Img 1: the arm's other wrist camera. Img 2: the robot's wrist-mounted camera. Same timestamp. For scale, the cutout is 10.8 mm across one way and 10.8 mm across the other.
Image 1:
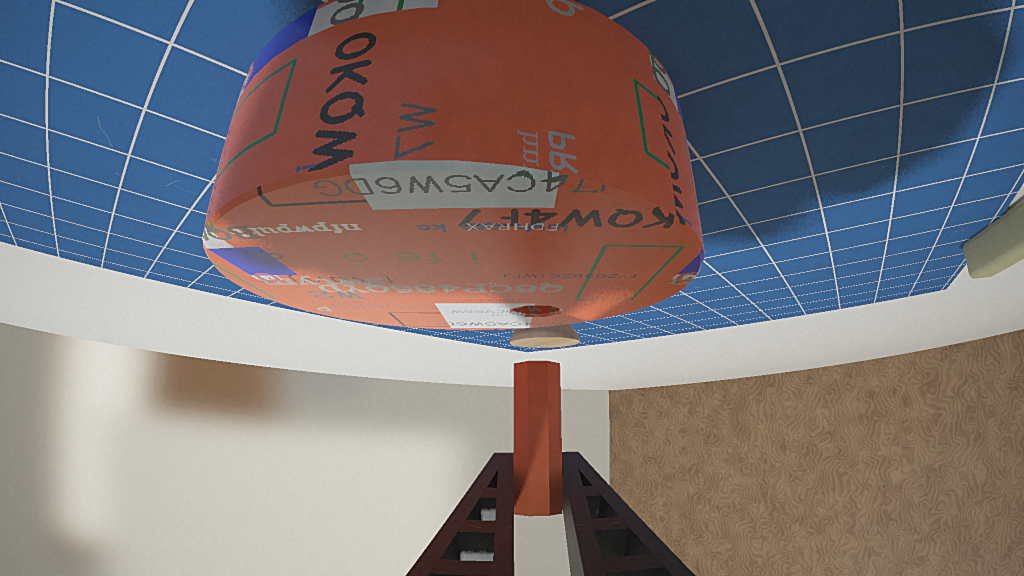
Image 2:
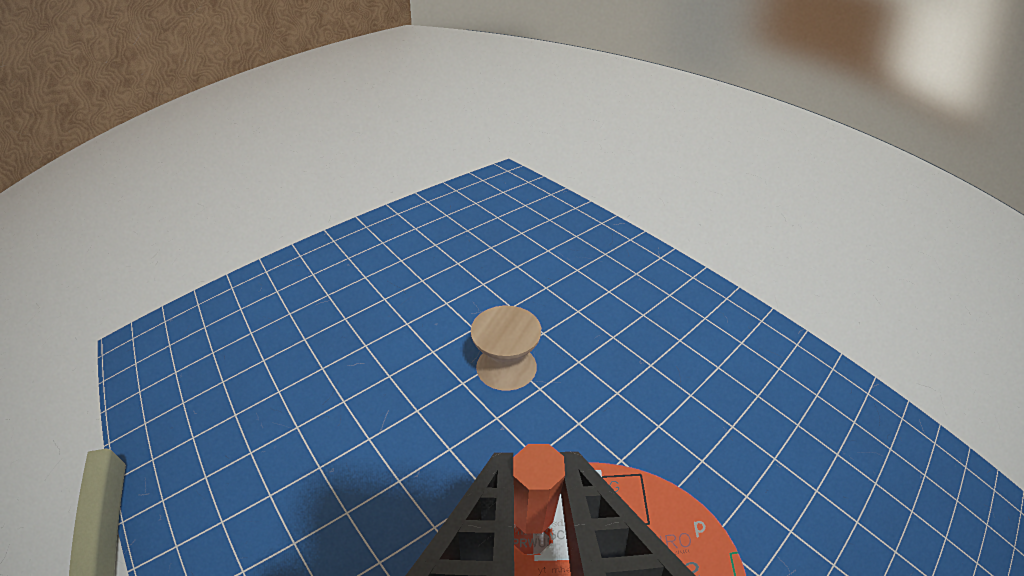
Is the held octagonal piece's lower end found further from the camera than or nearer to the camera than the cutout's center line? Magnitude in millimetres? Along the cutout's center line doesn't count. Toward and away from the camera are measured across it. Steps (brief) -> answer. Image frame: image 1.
Image 1: leading end at (536, 364), cutout at (536, 311)
Image 2: leading end at (533, 515), cutout at (531, 535)
Let g be the gap along the axis, d the offset away from image 1's camera, and s the offset to the right in image 1
s ≈ -0.1 mm
In image 1 it looks 12.2 mm out along the axis: 0.98 g + 0.21 d = 12.2
In image 2 it looks 5.6 mm out along the axis: 0.34 g + 0.93 d - 0.16 s = 5.6
Solving: g = 12.1 mm, d = 1.6 mm
=> further, 1.6 mm
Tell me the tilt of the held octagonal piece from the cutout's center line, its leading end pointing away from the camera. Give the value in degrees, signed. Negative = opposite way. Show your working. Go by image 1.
Leading end at (536, 364)
30 mm back along its center line: (537, 497)
If it were straight, that would be at (536, 496)
The difference has a component of 1.8 px nearer to the camera
At about 0.76 px/mm, that's 1.8 / 0.76 = 2.4 mm
Its rear end leans asin(2.4 / 30) = 5° that way, so its leading end points further from the camera
=> 5
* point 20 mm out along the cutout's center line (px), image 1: (536, 399)
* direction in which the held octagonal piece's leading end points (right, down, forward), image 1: [0.00, -0.94, 0.33]
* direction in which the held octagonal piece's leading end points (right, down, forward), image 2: [0.00, 0.71, 0.71]
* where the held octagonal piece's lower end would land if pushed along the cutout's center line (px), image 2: (531, 530)
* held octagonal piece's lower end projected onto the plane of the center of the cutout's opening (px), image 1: (535, 312)
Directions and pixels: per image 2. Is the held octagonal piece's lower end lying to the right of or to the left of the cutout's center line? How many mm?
left, 0.2 mm
